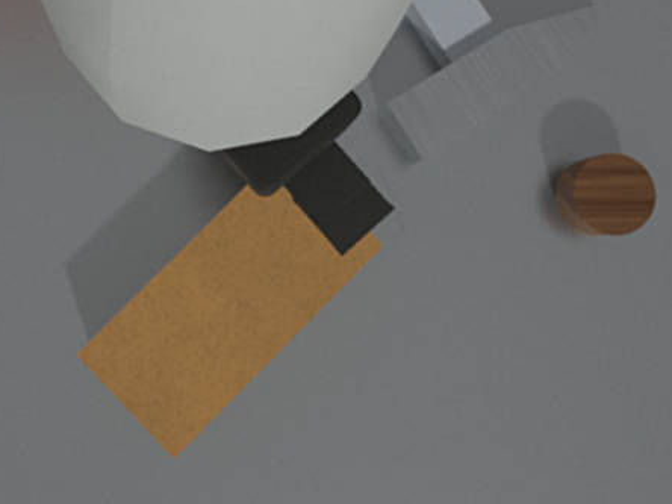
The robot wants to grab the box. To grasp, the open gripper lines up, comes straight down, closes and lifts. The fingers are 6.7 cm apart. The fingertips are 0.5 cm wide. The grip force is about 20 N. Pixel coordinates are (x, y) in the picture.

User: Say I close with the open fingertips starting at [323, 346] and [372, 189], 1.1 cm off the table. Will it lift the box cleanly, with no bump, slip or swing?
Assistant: No.
